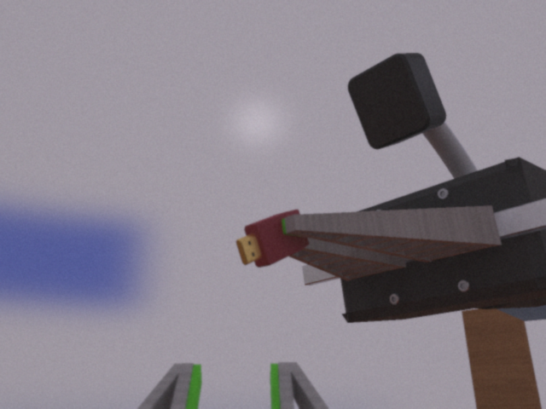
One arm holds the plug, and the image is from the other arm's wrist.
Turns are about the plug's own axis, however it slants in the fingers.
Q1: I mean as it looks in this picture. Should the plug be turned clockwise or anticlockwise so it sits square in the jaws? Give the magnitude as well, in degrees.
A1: Anticlockwise, 4.4°
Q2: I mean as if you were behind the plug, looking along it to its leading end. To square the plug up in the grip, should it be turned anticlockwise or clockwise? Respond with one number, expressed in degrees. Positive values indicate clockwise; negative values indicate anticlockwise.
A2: 4.4
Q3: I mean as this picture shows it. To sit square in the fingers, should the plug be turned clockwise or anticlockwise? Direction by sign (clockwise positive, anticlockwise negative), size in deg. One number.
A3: -4.4
